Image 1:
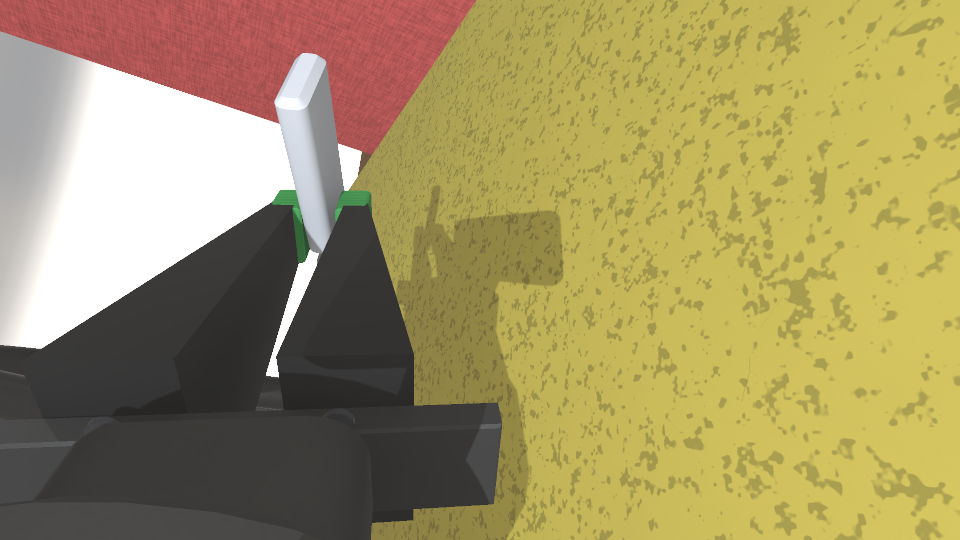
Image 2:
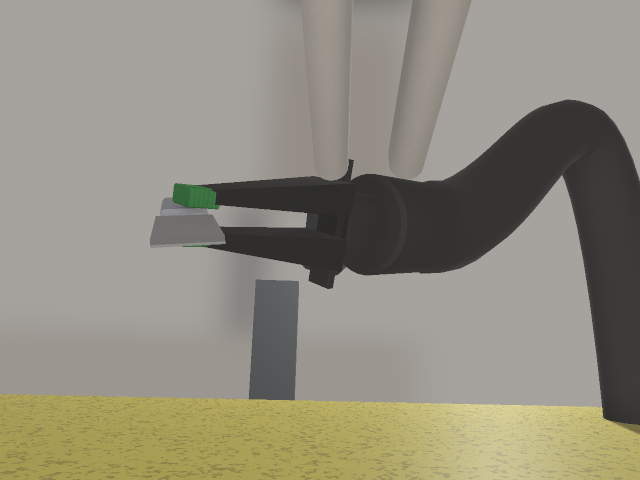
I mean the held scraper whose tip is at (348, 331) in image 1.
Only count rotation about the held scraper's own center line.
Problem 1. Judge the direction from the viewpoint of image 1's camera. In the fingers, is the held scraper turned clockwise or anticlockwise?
clockwise
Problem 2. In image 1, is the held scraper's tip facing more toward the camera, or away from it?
away
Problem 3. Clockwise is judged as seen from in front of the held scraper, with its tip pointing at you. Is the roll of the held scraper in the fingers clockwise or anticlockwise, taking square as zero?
anticlockwise
